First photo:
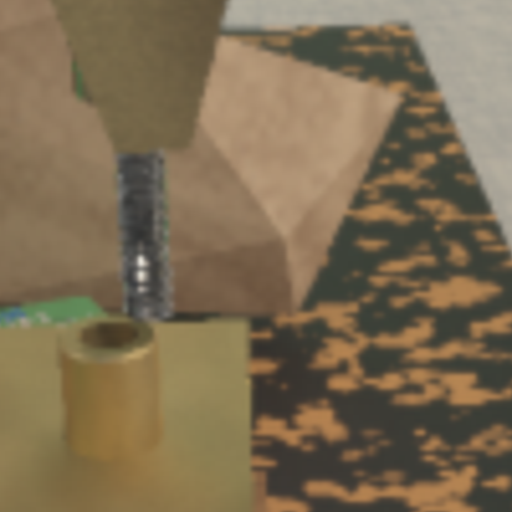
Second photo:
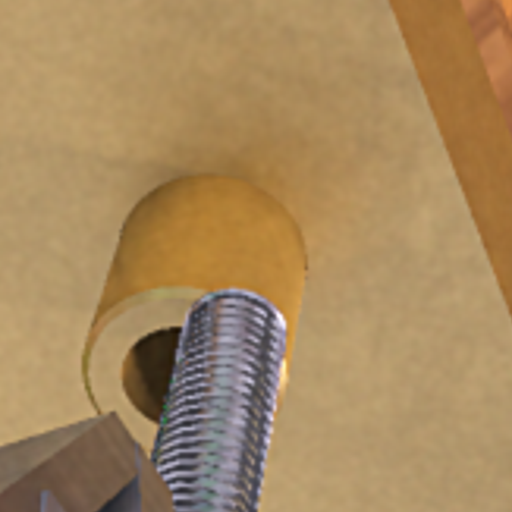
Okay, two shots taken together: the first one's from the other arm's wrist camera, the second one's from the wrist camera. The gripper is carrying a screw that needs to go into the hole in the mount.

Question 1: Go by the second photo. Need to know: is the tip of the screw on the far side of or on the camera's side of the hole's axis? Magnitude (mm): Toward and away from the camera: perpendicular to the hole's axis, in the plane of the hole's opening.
Camera's side, 4.3 mm
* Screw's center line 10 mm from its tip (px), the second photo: (208, 457)

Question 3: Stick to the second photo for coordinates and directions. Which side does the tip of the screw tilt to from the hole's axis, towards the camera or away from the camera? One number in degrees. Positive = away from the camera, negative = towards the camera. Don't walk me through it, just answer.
0.0
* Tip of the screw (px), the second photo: (236, 330)
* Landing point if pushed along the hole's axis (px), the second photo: (239, 316)
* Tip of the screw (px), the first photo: (147, 312)
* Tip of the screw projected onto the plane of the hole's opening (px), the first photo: (148, 322)
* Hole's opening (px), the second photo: (183, 379)
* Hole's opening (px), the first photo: (108, 335)
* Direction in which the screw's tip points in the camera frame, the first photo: [0.02, 0.87, 0.49]
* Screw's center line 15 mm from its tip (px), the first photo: (140, 173)
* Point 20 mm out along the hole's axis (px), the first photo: (96, 147)

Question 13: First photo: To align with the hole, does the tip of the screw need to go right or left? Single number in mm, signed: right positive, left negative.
-4.1

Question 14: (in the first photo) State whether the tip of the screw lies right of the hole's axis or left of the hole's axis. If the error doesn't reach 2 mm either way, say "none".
Right
